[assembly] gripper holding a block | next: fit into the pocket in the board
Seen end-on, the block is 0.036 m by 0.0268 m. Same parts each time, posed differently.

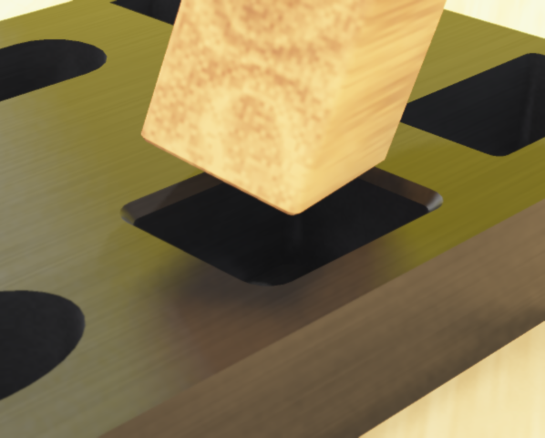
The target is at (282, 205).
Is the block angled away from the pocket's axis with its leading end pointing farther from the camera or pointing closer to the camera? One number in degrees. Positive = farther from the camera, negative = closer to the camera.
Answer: -2

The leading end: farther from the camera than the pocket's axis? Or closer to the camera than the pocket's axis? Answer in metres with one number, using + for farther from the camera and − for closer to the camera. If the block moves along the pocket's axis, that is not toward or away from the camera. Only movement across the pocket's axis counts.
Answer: +0.002
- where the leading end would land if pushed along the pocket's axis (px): (265, 198)
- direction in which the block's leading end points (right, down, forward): [-0.28, 0.86, 0.43]

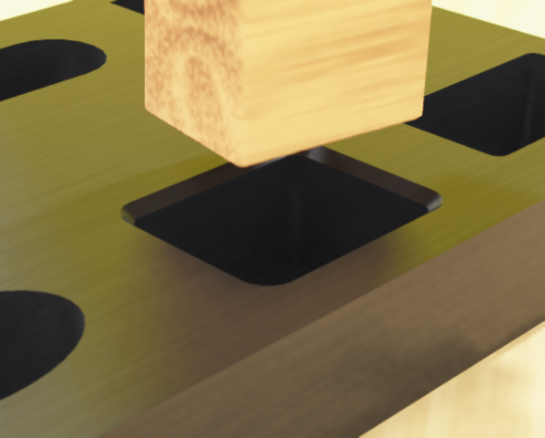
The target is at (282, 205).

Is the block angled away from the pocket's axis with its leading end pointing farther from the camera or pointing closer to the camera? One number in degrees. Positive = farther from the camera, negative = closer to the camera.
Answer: 0

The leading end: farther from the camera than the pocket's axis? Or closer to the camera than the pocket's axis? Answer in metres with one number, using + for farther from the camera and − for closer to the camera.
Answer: +0.011
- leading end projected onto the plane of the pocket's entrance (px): (280, 174)
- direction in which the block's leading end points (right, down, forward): [0.00, 0.89, 0.45]

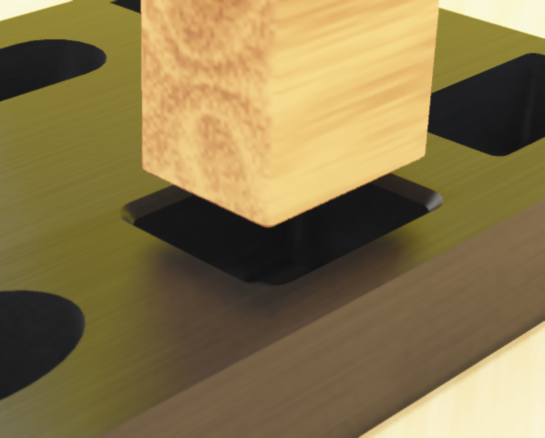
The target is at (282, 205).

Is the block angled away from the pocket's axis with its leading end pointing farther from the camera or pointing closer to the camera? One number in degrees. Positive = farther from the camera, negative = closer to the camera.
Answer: 0

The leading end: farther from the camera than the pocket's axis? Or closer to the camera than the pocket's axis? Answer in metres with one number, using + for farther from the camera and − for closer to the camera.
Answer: 0.000
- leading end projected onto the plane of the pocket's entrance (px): (282, 205)
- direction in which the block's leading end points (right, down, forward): [0.00, 0.89, 0.45]

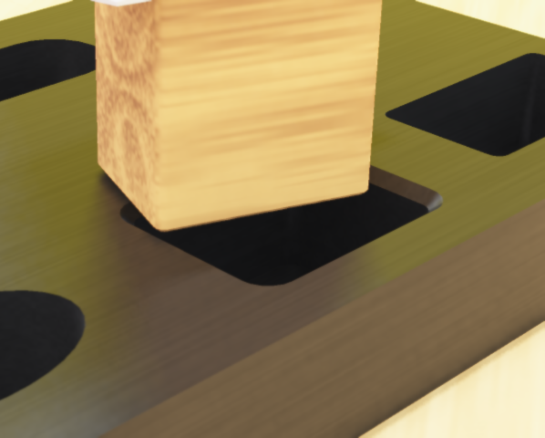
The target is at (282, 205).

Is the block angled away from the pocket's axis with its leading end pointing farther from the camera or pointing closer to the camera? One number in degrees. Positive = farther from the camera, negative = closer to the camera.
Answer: 0

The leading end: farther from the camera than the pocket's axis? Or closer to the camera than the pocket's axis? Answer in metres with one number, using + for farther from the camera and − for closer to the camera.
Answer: +0.008
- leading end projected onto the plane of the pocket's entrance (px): (230, 182)
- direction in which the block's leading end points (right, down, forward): [0.00, 0.89, 0.45]

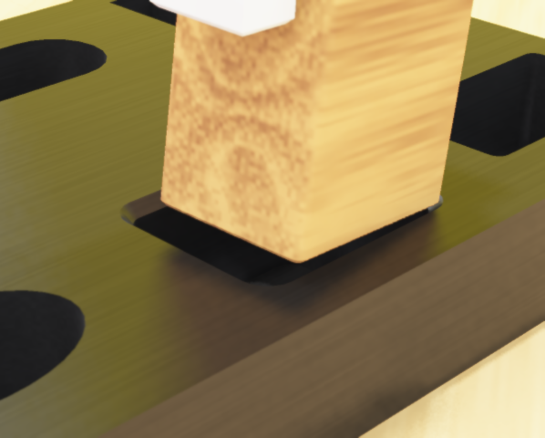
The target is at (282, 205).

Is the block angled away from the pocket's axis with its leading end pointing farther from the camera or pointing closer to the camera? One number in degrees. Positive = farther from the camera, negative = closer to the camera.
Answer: -4

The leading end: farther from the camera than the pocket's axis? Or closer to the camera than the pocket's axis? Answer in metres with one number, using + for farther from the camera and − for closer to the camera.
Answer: -0.004
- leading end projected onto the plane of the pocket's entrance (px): (301, 217)
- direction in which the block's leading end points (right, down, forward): [-0.08, 0.91, 0.40]

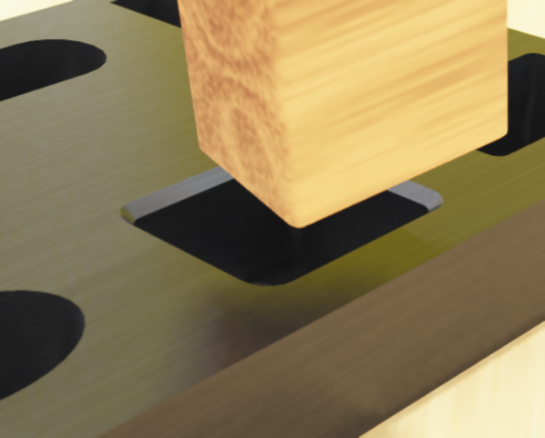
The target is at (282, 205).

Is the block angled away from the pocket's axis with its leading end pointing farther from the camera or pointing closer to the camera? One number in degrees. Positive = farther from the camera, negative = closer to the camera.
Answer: +9

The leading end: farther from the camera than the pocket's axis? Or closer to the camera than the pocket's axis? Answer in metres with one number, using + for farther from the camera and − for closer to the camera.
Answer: -0.009
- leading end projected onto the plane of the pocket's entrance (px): (344, 236)
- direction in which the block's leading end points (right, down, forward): [0.14, 0.81, 0.57]

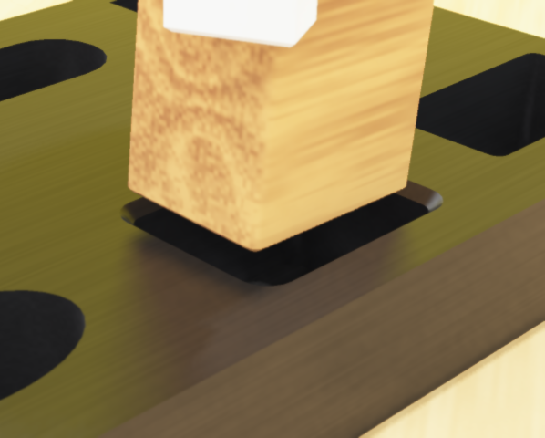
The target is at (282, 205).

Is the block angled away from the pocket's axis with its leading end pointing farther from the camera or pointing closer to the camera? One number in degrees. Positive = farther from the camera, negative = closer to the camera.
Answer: -1

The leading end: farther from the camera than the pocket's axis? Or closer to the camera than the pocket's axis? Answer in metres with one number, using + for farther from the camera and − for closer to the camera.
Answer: 0.000
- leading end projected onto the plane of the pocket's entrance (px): (267, 206)
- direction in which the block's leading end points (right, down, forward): [-0.06, 0.89, 0.44]

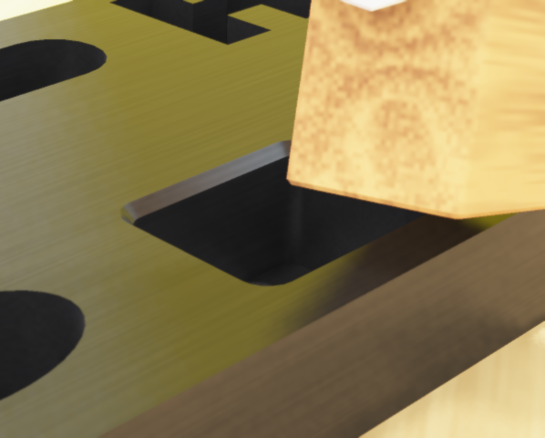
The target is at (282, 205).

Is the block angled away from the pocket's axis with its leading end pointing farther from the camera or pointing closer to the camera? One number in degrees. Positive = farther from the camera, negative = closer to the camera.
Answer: -19

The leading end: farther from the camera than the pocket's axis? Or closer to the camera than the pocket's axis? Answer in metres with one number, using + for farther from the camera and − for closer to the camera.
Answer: -0.010
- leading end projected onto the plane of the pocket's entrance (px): (421, 245)
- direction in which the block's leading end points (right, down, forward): [-0.13, 0.98, 0.15]
